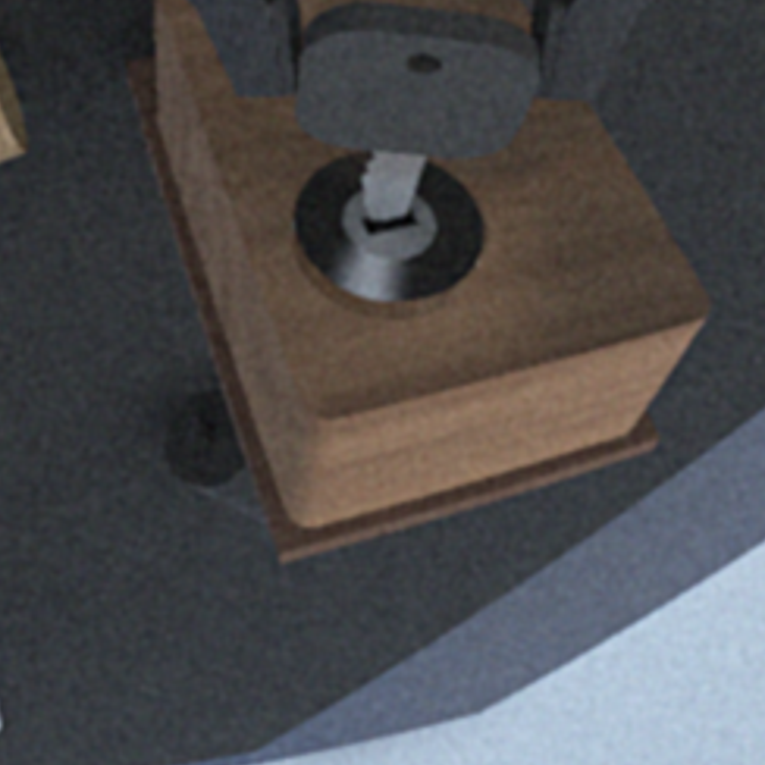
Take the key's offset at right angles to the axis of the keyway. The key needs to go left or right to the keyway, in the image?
Right

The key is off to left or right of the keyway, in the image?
Left

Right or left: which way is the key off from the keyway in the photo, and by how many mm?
Left, 2.0 mm

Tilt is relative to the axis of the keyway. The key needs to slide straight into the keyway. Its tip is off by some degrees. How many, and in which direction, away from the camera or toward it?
15.0 degrees, away from the camera.

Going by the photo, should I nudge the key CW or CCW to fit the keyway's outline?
Nudge it 21.6° CCW.
